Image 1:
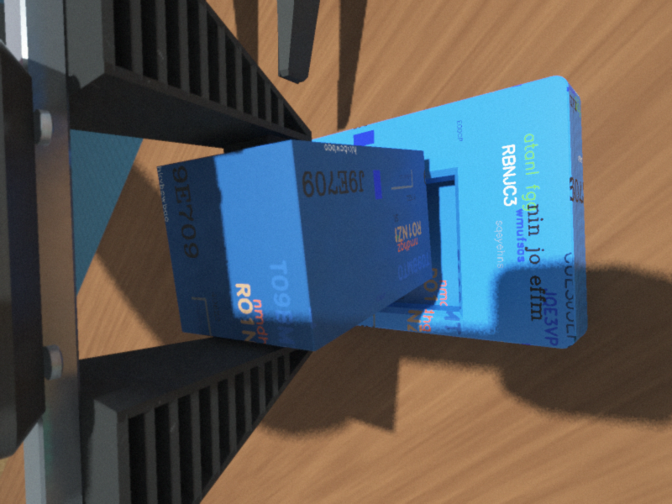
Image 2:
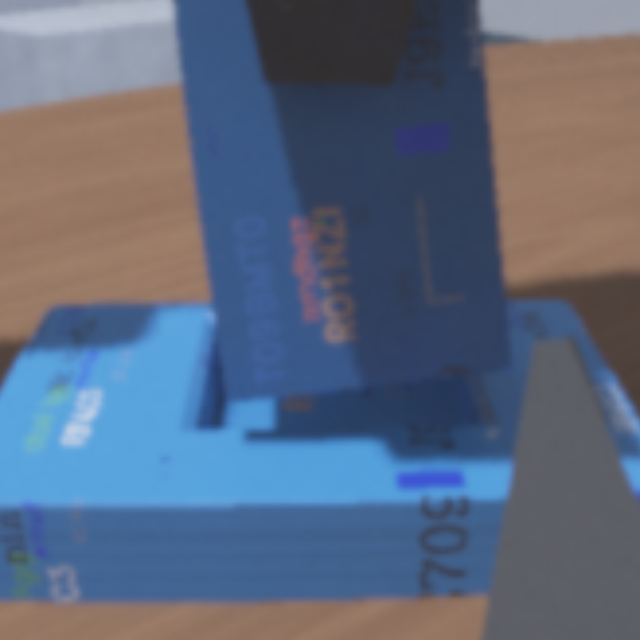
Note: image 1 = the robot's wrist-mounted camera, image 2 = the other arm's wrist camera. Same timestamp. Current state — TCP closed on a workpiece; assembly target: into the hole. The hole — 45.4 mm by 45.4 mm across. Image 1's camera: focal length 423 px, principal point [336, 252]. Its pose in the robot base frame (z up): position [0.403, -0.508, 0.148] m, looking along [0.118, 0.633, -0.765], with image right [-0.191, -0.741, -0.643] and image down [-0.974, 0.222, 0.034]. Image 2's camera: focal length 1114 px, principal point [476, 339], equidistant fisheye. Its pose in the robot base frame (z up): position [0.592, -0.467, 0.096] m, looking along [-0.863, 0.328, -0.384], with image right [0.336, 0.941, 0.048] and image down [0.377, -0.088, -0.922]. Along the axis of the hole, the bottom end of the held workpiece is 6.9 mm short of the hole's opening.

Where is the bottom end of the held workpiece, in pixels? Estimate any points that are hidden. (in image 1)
[372, 218]
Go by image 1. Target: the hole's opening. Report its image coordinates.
[395, 245]
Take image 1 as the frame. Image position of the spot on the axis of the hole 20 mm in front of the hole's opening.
[362, 247]
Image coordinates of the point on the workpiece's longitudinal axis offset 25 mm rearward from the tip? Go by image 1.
[334, 227]
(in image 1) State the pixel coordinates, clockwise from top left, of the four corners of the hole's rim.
[344, 190], [452, 174], [456, 312], [348, 304]
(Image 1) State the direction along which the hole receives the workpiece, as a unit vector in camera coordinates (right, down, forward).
[0.64, -0.03, 0.76]
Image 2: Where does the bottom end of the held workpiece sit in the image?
[366, 348]
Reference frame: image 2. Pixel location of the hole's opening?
[335, 363]
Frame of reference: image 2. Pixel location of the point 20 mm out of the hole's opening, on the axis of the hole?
[335, 253]
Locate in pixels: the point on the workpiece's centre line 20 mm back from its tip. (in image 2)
[352, 228]
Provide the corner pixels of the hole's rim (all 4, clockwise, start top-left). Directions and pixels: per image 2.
[214, 316], [450, 314], [484, 420], [193, 424]
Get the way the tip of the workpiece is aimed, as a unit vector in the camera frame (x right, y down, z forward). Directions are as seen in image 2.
[0.09, 0.96, 0.27]
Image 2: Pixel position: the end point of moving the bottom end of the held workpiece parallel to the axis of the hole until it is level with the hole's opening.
[366, 387]
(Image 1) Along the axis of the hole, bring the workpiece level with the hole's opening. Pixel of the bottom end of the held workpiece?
[383, 219]
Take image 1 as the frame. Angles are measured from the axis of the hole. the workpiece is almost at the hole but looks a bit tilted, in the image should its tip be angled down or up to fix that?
its tip should be angled down.
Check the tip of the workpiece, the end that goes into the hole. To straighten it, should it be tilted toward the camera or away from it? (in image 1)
Toward the camera
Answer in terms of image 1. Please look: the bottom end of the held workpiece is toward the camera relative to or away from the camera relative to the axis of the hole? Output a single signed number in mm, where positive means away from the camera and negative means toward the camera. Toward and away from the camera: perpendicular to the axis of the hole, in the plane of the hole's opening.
5.4
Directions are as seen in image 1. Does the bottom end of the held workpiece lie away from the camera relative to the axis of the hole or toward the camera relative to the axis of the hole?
Away
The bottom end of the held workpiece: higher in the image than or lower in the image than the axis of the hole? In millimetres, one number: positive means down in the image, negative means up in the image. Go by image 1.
-9.6
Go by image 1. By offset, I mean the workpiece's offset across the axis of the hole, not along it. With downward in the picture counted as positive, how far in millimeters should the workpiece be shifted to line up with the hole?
+9.6 mm
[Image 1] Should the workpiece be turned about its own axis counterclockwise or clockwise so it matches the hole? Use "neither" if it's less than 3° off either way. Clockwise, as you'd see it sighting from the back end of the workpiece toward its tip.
neither
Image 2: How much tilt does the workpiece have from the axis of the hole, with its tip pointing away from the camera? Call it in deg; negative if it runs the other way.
-8
